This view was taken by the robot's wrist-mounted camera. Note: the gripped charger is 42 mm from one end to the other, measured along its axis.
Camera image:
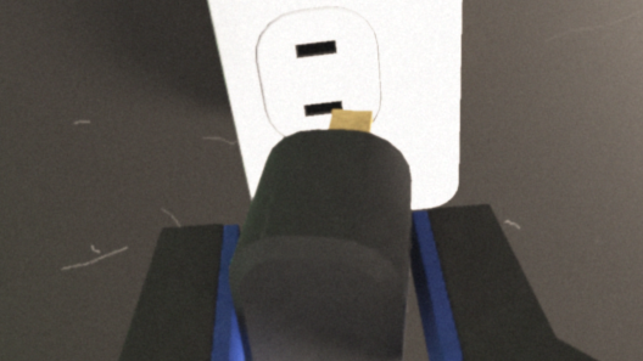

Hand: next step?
Swing the gripped charger's rear end 10.5° to the right, pivoting on its leading end. Roll it 2.8° anticlockwise, as seen from its rear end. Shift the gripped charger 4.7 mm to the left and 1.1 mm further from the camera. Then guide it straight in.
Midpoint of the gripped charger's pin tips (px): (354, 146)
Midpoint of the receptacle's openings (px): (319, 79)
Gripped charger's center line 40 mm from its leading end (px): (319, 335)
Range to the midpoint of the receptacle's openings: 13.8 cm
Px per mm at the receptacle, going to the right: 5.3
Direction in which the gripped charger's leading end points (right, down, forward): [0.15, -0.66, 0.74]
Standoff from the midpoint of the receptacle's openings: 25.3 mm
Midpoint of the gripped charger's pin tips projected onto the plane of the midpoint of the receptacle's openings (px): (343, 71)
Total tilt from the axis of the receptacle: 10.5°
